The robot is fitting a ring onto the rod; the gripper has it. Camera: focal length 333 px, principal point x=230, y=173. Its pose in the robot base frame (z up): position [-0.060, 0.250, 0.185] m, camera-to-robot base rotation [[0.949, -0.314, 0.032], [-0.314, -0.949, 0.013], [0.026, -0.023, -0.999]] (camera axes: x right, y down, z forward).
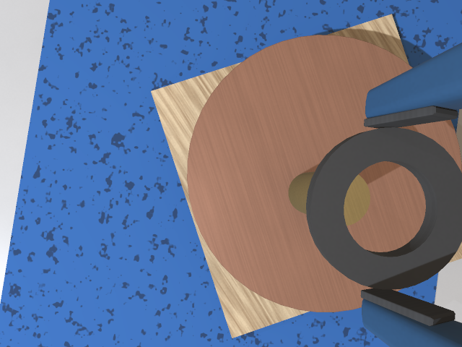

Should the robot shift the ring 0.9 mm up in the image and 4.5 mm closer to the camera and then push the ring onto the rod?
Not yet. That move goes the wrong way. Shift the ring 0.9 mm up in the image and 4.5 mm farther from the camera. Then guide it straight on.
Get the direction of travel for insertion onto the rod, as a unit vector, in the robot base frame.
[0.00, 0.00, -1.00]
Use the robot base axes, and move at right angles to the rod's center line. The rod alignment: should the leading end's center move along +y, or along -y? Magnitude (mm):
-y, 1.2 mm
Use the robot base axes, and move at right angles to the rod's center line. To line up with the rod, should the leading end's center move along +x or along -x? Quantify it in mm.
+x, 4.4 mm
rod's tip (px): x=342, y=197
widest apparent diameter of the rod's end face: 57 px
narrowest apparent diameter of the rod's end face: 56 px
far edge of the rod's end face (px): x=370, y=201
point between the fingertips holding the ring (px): x=372, y=207
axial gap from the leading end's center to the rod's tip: 38.2 mm
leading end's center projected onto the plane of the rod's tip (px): x=329, y=198
